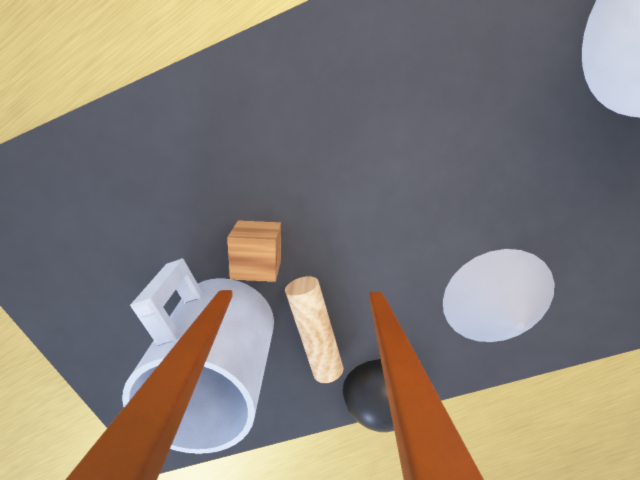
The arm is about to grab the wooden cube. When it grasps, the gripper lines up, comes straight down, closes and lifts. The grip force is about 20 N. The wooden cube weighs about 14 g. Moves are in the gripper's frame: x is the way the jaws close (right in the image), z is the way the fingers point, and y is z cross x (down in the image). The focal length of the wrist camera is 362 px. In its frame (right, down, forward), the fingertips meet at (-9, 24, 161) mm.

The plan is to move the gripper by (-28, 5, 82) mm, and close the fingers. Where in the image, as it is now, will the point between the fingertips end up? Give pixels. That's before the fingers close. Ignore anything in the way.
(266, 233)

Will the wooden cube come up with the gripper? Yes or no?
Yes
